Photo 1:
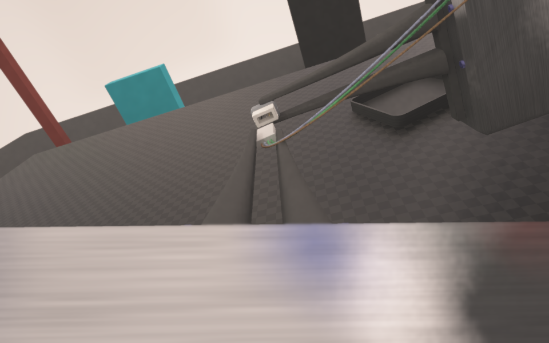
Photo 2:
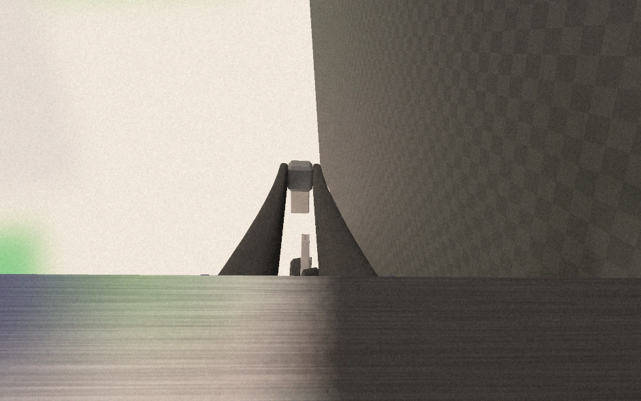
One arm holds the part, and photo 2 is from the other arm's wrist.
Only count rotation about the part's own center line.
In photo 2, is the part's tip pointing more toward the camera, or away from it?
Toward
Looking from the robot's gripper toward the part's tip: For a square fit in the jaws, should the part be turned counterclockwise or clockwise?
Clockwise
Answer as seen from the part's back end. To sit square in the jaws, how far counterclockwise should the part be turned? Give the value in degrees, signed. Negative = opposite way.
-24.5
